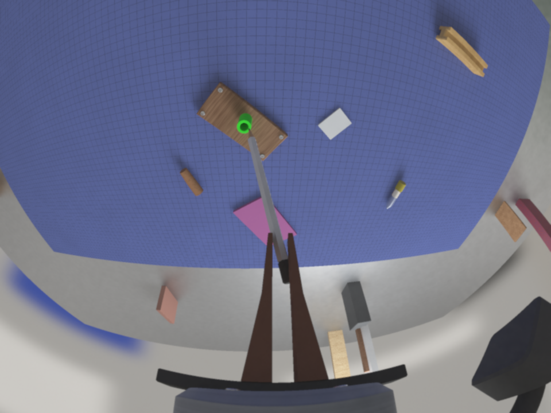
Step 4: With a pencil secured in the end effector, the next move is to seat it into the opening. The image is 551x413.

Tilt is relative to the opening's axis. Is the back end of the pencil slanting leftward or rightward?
It slants rightward.

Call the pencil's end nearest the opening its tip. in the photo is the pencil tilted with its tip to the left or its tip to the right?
left

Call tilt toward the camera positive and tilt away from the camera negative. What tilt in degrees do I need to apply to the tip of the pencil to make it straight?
-15°

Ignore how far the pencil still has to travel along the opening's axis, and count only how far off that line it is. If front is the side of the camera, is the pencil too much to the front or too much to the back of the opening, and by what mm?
Too much to the front, 3.5 mm.

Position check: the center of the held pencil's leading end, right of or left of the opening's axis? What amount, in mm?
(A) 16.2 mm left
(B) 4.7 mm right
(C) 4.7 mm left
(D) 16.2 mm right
B

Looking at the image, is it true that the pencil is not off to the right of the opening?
No
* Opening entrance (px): [244, 126]
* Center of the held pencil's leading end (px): [248, 128]
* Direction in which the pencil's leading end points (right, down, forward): [-0.23, -0.83, 0.50]
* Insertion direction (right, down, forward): [-0.05, -0.66, 0.75]

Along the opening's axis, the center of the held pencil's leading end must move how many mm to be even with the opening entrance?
Hard to tell at this size: roughly 8 to 30 mm. A closer look would help.
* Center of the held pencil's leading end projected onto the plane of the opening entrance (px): [249, 124]
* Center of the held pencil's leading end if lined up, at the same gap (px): [243, 131]
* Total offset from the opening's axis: 5.9 mm
